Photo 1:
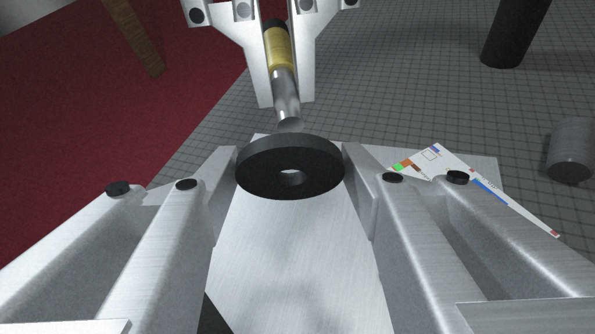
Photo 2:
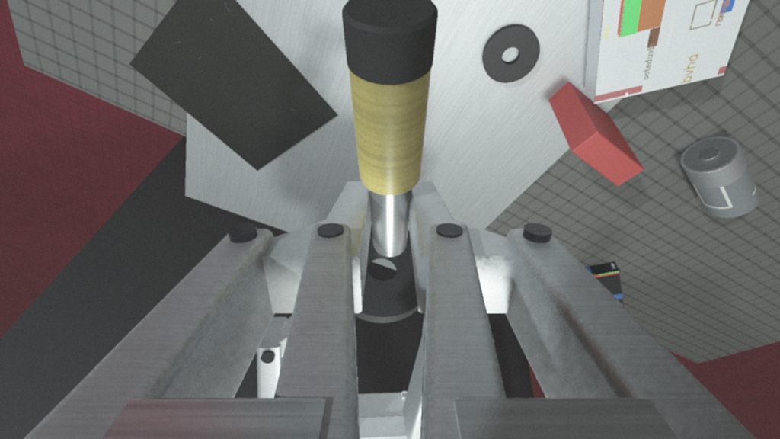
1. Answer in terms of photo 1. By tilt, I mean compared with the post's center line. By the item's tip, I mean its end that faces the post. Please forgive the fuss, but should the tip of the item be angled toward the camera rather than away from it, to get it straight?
No
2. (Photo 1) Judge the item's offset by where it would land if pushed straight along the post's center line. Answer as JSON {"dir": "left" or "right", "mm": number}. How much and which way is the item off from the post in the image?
{"dir": "left", "mm": 2.6}
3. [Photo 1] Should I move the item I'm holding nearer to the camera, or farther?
I should move it nearer.
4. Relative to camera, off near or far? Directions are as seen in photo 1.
Far
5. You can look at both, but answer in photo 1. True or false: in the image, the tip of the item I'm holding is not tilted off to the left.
True
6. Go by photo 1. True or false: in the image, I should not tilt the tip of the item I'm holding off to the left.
False
